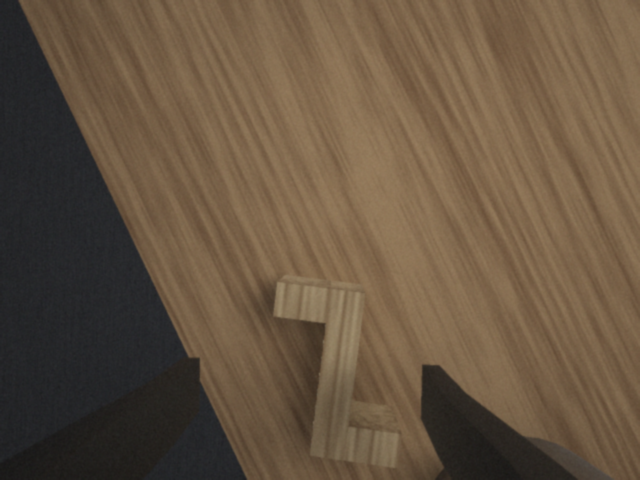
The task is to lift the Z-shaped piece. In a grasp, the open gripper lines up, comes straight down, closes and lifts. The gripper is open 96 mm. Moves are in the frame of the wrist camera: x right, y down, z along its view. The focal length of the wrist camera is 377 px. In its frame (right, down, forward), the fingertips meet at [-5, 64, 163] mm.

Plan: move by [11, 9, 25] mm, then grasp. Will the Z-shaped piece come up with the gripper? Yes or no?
No

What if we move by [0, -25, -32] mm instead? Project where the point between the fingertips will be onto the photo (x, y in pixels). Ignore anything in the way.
[306, 353]

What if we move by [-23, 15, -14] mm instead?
[250, 439]
